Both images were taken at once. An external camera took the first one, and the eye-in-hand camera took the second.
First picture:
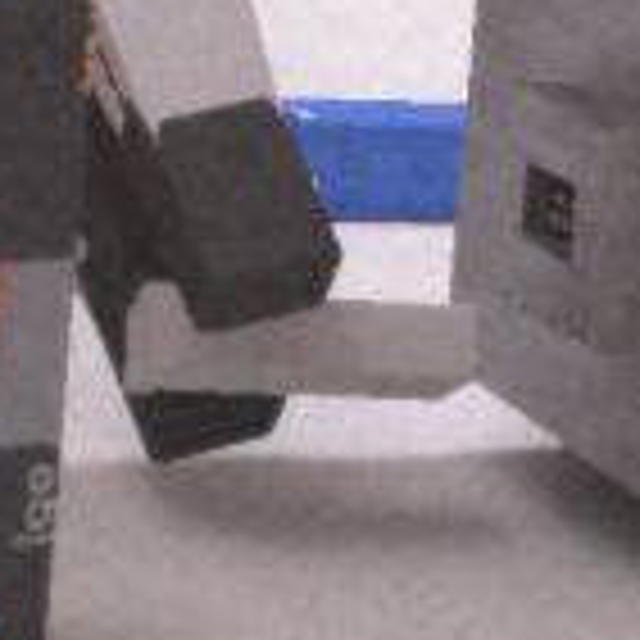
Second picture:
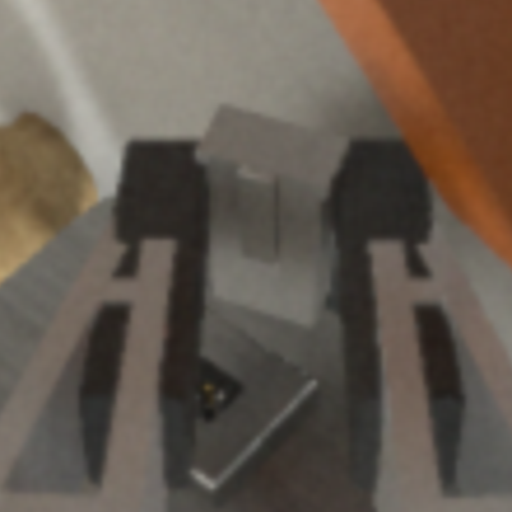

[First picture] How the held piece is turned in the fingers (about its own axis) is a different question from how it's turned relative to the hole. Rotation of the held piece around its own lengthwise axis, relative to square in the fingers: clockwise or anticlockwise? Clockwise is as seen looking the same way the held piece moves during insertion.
Clockwise
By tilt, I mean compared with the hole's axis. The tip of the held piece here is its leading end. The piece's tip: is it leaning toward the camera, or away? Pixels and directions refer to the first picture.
toward
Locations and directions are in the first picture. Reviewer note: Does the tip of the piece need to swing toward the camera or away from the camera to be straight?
The tip needs to swing 5° away from the camera.
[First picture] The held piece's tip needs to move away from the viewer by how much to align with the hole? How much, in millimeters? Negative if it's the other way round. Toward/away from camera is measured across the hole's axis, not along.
-5.0
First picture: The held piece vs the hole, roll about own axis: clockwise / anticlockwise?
Anticlockwise
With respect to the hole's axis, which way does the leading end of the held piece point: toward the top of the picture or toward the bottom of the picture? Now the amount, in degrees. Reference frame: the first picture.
Down, 1°
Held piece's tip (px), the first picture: [458, 354]
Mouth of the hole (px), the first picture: [548, 212]
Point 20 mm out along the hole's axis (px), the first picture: [319, 203]
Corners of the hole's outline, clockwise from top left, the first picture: [526, 159], [578, 185], [570, 266], [519, 237]
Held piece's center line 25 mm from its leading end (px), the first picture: [168, 340]
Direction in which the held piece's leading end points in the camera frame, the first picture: [0.99, 0.05, 0.11]
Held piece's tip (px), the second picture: [272, 291]
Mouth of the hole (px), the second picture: [188, 376]
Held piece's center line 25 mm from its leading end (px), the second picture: [272, 159]
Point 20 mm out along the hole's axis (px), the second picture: [166, 276]
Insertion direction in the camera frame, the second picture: [0.09, 0.73, 0.67]
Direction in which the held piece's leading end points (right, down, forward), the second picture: [0.02, 0.70, 0.72]
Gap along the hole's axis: 5.8 mm
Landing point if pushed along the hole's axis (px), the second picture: [275, 319]
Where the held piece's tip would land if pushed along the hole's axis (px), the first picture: [523, 356]
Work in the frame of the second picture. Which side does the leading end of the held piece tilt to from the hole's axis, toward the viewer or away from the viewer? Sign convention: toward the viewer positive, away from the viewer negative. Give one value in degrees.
-4
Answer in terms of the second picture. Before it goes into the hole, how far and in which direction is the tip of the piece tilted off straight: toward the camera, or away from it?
4° away from the camera
